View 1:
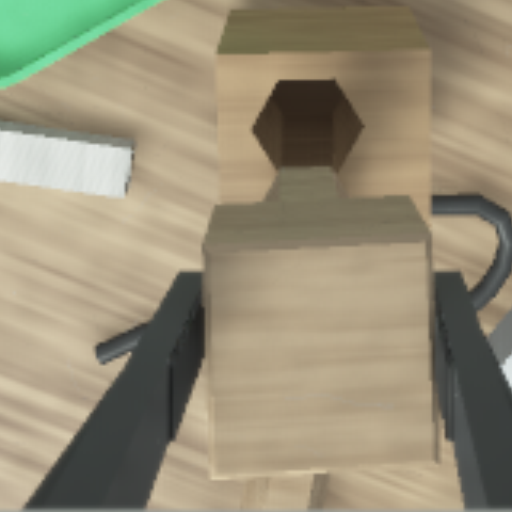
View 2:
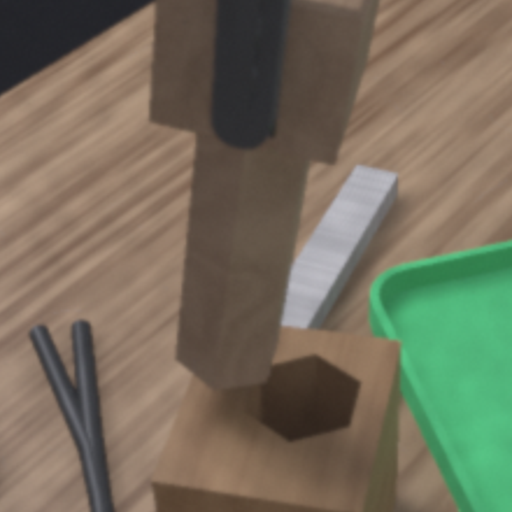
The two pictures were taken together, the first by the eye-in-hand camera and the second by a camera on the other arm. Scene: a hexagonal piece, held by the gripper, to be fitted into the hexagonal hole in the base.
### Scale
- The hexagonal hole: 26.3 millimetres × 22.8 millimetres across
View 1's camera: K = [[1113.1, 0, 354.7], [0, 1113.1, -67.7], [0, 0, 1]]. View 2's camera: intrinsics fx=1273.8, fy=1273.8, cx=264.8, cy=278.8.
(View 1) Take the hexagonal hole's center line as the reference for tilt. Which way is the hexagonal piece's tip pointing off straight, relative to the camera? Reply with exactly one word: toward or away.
away
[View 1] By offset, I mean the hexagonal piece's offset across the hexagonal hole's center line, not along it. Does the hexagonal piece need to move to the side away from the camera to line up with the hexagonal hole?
No
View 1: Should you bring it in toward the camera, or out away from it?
In toward the camera
